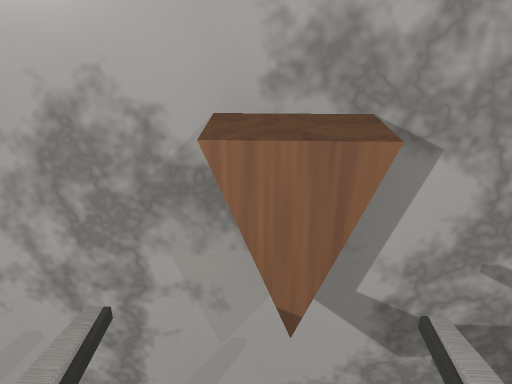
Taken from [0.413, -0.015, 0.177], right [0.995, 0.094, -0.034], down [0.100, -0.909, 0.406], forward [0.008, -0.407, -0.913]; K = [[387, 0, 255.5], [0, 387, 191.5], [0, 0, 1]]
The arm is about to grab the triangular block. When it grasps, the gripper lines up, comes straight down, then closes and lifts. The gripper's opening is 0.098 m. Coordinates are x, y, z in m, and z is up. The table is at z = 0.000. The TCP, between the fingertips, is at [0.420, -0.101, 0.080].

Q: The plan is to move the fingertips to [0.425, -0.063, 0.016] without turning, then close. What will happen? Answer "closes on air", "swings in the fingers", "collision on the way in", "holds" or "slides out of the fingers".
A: holds
